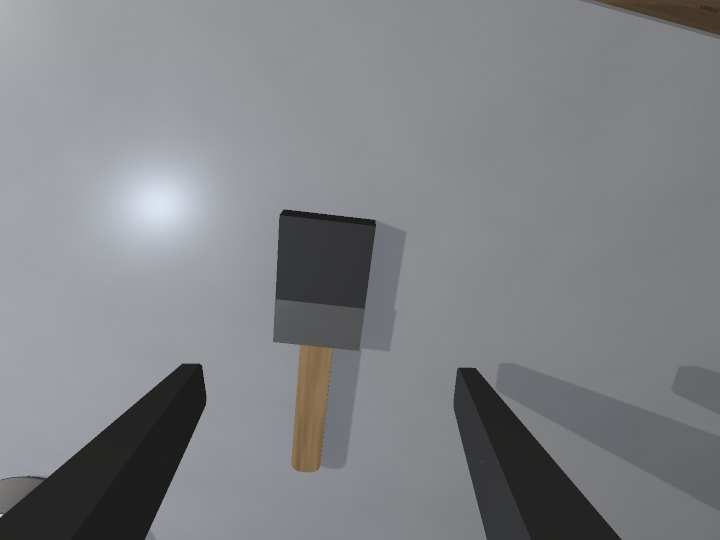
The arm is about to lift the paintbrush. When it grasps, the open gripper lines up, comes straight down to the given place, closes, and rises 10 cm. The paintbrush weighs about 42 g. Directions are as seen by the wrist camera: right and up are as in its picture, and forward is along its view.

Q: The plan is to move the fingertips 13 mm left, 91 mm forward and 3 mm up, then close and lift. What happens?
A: It's held firmly, and lifts cleanly.

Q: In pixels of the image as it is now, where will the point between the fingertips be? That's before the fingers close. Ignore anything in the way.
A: (317, 335)

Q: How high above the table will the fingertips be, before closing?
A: 9 mm
